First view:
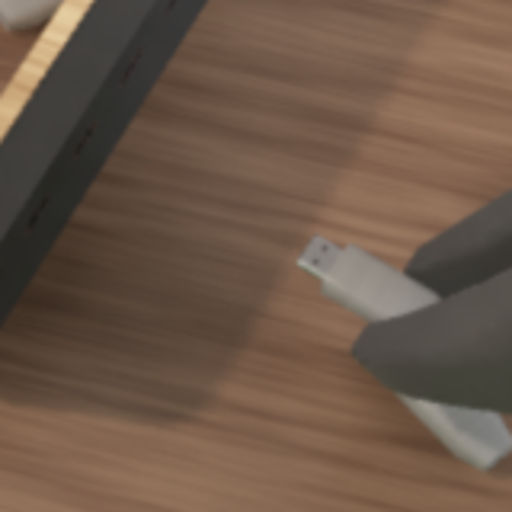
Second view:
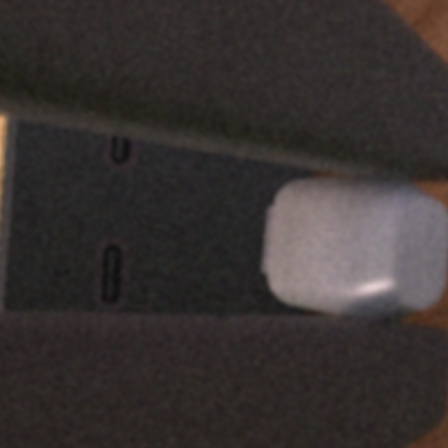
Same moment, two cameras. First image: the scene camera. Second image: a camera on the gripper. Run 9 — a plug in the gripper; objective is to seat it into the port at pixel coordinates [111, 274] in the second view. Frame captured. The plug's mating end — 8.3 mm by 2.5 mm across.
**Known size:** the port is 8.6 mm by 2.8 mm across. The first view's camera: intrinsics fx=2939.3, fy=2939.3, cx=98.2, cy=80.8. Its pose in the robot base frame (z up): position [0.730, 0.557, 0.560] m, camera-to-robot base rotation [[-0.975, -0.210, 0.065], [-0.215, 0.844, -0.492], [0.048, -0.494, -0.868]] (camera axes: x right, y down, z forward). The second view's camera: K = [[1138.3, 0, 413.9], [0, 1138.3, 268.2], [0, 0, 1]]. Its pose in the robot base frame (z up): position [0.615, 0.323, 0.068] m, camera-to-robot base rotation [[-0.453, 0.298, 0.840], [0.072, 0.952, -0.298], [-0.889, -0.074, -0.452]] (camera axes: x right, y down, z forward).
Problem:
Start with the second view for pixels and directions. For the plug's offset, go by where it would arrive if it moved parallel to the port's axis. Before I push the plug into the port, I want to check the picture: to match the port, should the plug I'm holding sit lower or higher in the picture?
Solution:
lower
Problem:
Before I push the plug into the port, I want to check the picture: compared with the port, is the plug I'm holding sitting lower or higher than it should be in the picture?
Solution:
higher
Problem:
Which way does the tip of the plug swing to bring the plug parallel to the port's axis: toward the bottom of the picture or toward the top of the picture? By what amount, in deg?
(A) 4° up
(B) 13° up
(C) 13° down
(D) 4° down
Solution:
D
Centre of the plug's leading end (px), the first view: [305, 249]
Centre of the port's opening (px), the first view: [84, 139]
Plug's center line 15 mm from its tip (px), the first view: [368, 287]
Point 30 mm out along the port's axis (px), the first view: [214, 205]
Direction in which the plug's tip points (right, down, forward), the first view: [-0.84, -0.50, 0.22]
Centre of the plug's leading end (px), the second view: [275, 239]
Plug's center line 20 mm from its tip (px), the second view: [354, 247]
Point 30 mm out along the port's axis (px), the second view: [167, 271]
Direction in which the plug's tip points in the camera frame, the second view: [-0.46, -0.05, 0.88]
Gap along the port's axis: 50 mm
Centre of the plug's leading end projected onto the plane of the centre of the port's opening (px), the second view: [156, 252]
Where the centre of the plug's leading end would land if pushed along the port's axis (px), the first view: [91, 140]
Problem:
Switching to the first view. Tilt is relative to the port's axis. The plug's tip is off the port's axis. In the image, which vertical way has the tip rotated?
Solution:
Up
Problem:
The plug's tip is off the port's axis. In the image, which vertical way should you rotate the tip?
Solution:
Down
